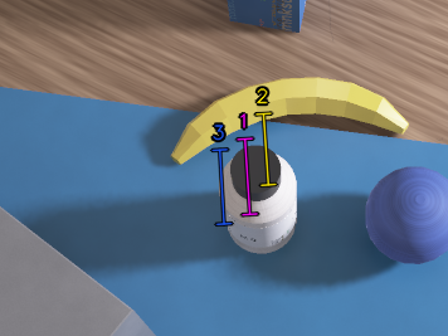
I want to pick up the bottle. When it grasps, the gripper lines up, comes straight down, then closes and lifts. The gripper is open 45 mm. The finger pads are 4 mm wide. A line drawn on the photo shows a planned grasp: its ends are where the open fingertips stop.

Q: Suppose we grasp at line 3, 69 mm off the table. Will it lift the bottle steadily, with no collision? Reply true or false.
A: false
